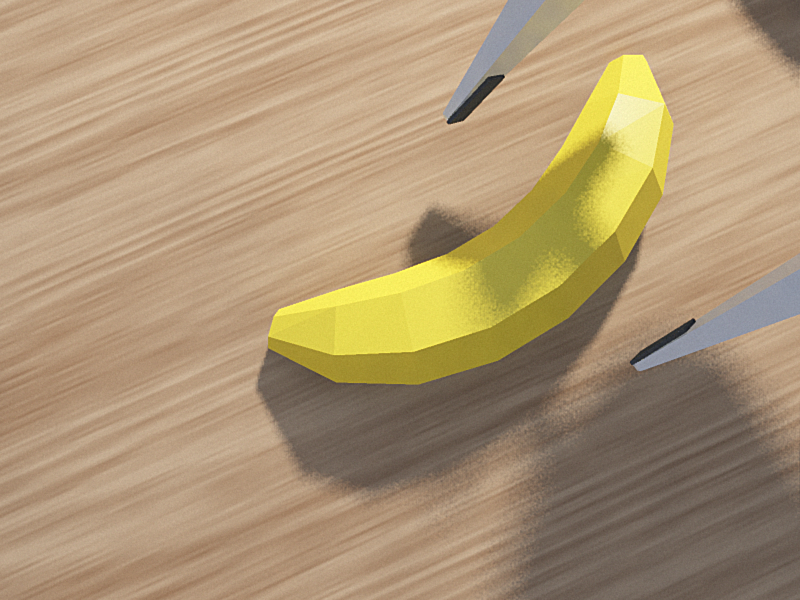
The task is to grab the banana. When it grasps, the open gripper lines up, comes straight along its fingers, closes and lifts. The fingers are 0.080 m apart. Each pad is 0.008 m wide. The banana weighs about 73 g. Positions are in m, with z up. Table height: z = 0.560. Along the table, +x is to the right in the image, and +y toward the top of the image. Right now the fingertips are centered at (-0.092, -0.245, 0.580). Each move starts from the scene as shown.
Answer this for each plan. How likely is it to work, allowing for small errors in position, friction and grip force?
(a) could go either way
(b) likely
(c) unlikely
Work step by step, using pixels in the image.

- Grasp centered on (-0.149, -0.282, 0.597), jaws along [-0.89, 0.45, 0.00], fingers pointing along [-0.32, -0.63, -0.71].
Open fingertips: (183, 295) and (474, 443)
Their height above the table: 0.037 m
Way in: clear.
Between the pads: nothing. They close 0.012 m to the side of it.
Answer: c

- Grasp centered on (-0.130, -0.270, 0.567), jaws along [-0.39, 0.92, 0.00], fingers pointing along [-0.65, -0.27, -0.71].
Open fingertips: (350, 206) and (460, 466)
Their height above the table: 0.007 m
Way in: clear.
The fingers overlap it by 0.034 m from their tips.
Width at the pads: 0.032 m
Once gripped, the pads press on it about 10° from head-on.
Weight: about 73 g
Center of mass: (512, 251)
The pads can hold that.
Answer: b

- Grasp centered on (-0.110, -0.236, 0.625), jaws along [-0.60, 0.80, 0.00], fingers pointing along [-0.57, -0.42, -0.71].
Open fingertips: (385, 8) and (611, 290)
Their height above the table: 0.065 m
Way in: clear.
Between the pads: nothing. They close 0.049 m short of it.
Answer: c
